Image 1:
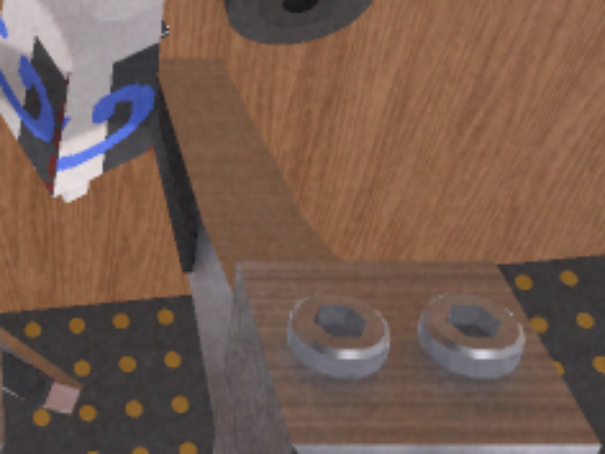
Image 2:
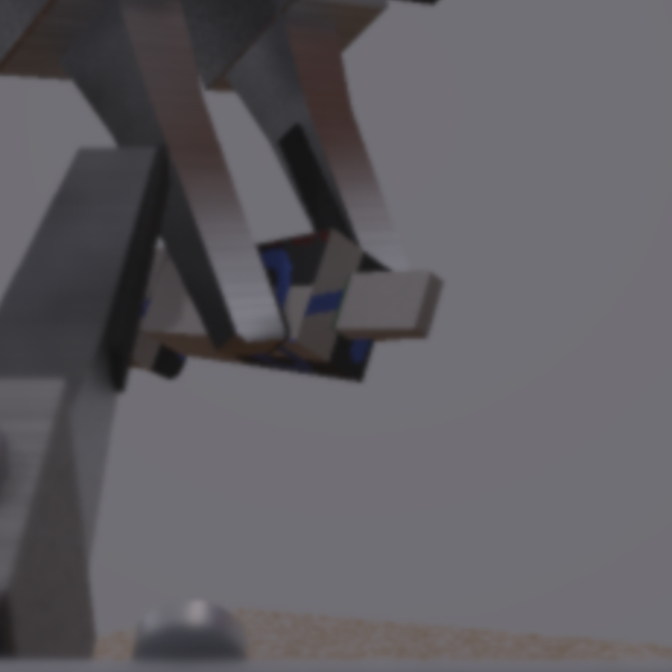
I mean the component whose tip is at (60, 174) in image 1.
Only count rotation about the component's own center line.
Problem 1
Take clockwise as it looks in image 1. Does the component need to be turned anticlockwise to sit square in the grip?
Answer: No
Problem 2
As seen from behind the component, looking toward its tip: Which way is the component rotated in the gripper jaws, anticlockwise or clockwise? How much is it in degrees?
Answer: 28° anticlockwise
